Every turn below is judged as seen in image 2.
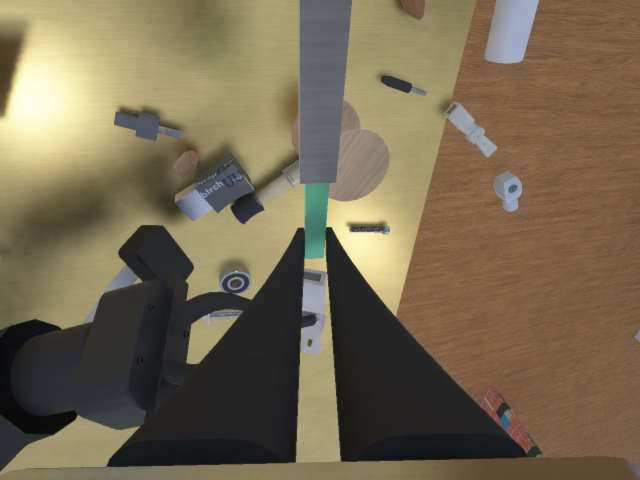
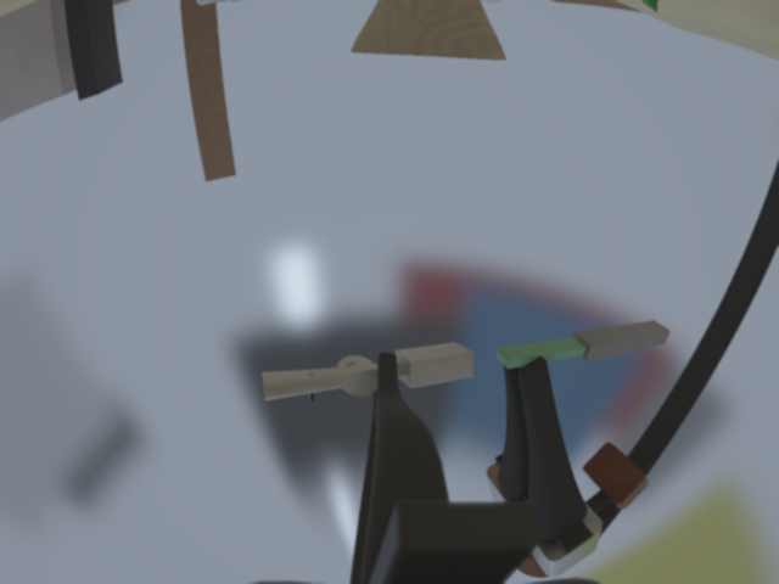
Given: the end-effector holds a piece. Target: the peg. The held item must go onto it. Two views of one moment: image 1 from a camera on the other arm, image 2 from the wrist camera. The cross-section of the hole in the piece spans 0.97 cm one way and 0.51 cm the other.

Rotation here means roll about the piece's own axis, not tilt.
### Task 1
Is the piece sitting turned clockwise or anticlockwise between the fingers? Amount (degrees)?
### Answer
17° anticlockwise
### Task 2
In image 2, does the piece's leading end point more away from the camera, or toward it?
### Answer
Away
